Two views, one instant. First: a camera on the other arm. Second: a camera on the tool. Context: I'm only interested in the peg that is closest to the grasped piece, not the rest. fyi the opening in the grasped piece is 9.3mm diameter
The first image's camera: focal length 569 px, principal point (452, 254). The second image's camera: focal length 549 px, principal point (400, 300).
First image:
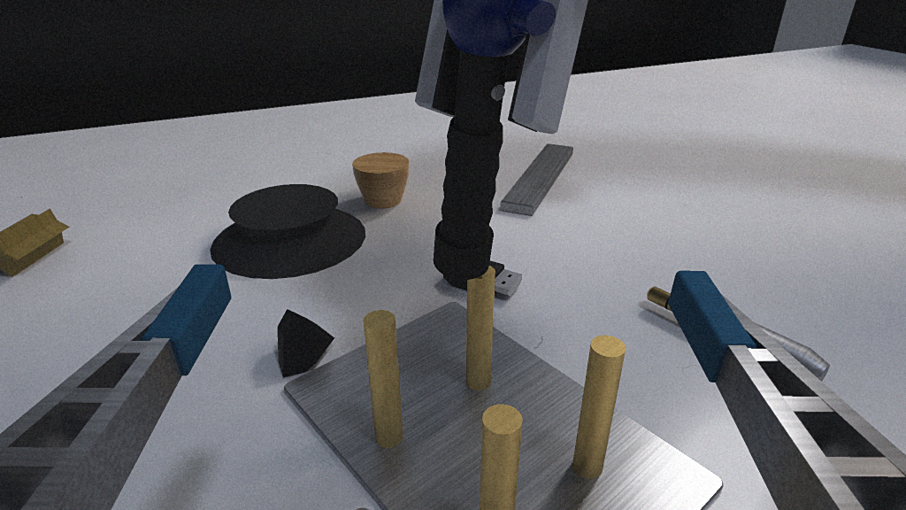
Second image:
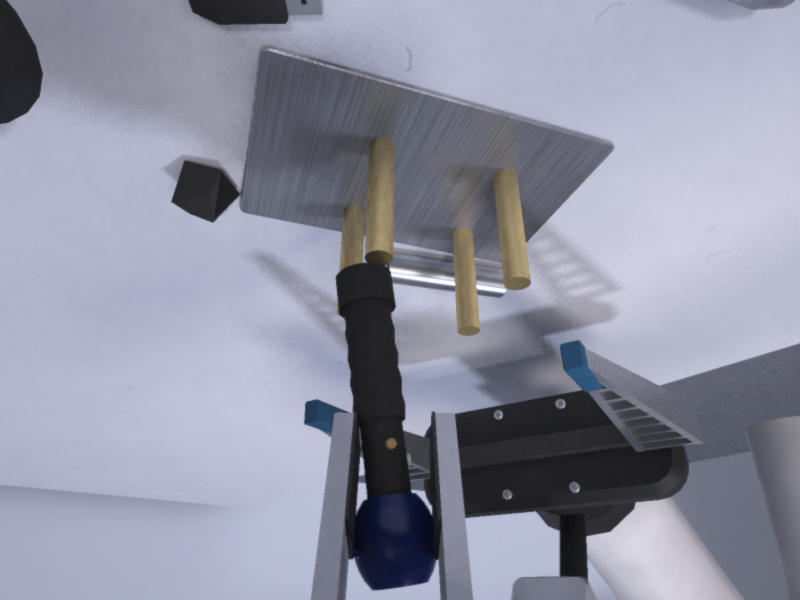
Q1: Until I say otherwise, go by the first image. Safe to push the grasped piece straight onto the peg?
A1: Not yet. Tilt the grasped piece's back end 5 degrees left and 7 degrees to the far side, pivoting on its leading end. Move the grasped piece 6.1 mm right and 1.2 mm to the far side. Then push it straight on.
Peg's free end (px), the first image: (481, 271)
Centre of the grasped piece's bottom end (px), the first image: (461, 262)
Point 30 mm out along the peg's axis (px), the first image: (483, 179)
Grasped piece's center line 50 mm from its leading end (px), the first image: (478, 103)
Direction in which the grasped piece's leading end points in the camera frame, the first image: [-0.08, 0.79, 0.61]
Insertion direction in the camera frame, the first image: [0.00, 0.86, 0.50]
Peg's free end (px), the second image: (378, 258)
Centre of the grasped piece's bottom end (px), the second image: (363, 275)
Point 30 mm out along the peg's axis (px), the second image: (376, 350)
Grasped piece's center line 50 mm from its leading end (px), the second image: (383, 442)
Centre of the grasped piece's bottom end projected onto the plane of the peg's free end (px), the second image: (363, 265)
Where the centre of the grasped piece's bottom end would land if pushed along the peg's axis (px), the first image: (461, 273)
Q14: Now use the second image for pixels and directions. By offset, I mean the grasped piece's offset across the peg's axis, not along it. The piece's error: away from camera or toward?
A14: Away from the camera.
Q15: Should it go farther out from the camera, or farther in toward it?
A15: Farther in toward the camera, 4.3 mm.
